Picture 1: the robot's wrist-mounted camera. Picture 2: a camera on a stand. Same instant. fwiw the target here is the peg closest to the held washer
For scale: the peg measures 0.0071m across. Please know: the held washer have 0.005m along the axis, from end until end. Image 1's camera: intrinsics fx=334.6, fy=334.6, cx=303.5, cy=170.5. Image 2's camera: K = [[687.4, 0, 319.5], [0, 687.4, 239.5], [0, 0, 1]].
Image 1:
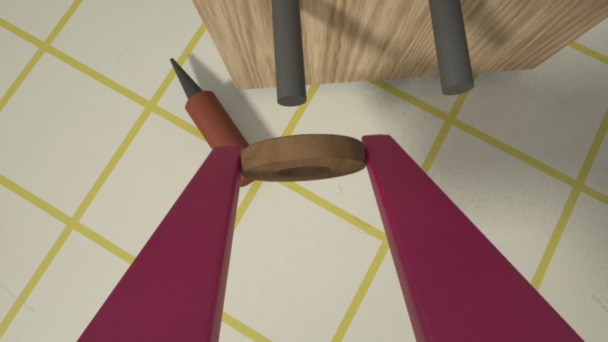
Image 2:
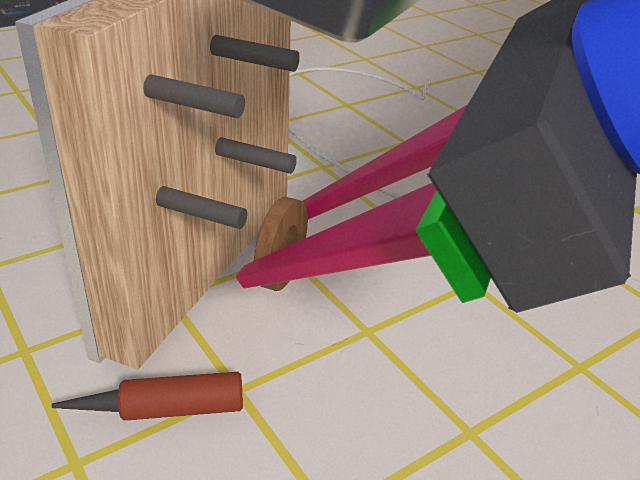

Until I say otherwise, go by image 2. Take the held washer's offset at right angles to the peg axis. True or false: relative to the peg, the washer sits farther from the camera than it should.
True
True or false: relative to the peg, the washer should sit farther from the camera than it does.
False
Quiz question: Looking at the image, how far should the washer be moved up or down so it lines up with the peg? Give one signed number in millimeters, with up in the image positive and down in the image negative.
+4.4 mm
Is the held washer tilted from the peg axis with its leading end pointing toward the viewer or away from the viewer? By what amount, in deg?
0 degrees
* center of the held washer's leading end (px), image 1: x=302, y=151
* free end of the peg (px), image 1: x=291, y=101
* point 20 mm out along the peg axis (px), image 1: x=297, y=183
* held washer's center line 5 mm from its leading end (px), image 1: x=303, y=170
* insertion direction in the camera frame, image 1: [-0.07, -0.98, 0.17]
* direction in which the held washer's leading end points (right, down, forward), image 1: [-0.07, -0.98, 0.18]
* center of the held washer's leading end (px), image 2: x=274, y=241
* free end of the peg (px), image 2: x=242, y=218
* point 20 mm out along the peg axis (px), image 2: x=297, y=234
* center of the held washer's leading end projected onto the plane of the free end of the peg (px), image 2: x=245, y=233
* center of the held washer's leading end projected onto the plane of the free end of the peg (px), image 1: x=299, y=110
